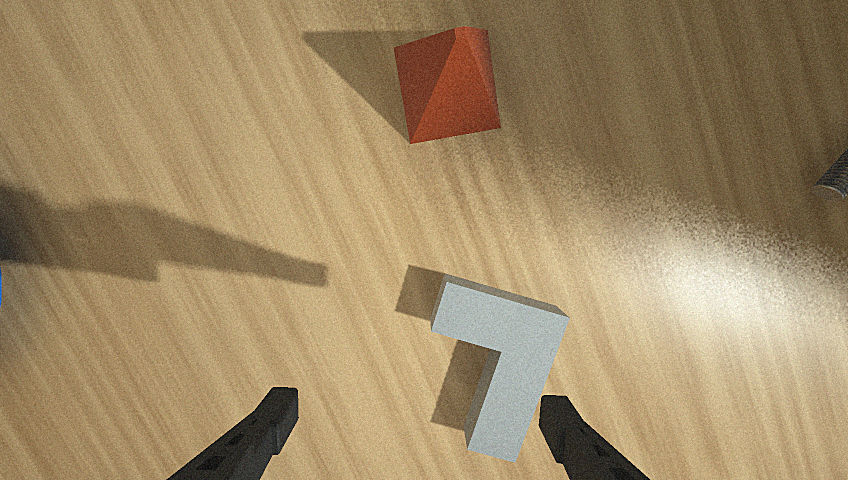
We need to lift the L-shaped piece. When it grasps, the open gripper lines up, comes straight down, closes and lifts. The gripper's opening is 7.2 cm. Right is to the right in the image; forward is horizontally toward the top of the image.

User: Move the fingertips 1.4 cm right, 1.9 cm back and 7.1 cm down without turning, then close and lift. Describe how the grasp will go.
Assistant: A finger hits the L-shaped piece on the way in.

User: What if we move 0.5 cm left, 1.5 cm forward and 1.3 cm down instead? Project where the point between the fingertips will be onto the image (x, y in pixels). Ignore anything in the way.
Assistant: [403, 340]

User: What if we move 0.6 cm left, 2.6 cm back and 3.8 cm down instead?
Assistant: [407, 407]

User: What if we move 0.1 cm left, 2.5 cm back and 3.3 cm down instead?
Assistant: [418, 411]

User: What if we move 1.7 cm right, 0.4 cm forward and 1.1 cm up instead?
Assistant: [483, 420]
